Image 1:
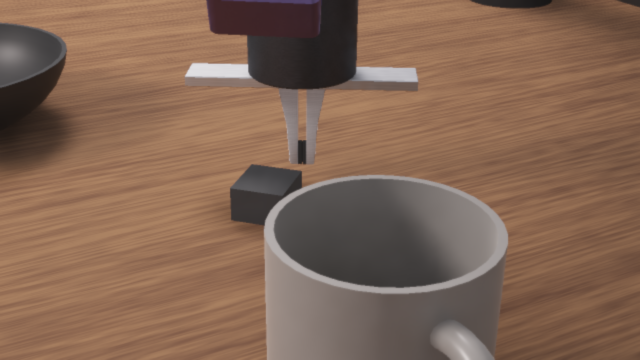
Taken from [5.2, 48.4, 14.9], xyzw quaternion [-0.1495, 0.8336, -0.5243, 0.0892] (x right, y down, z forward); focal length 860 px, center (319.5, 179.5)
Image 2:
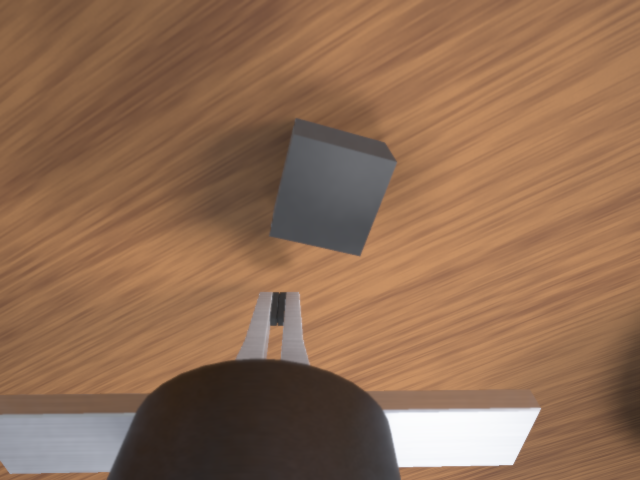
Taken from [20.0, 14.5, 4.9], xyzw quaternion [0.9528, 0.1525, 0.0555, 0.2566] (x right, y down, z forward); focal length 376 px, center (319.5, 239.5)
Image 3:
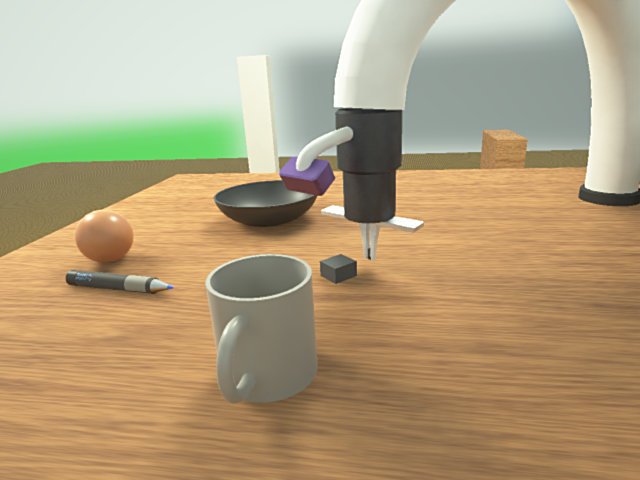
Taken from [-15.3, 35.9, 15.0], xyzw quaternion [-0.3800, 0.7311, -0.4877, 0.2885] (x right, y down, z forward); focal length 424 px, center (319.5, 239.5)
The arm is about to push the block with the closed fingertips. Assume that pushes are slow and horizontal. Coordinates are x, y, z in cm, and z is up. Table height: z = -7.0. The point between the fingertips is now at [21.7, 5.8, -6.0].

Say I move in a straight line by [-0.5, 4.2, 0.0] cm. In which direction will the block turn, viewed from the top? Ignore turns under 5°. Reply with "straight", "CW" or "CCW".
CW

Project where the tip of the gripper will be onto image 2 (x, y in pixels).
[299, 190]

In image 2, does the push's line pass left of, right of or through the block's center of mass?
Left of it
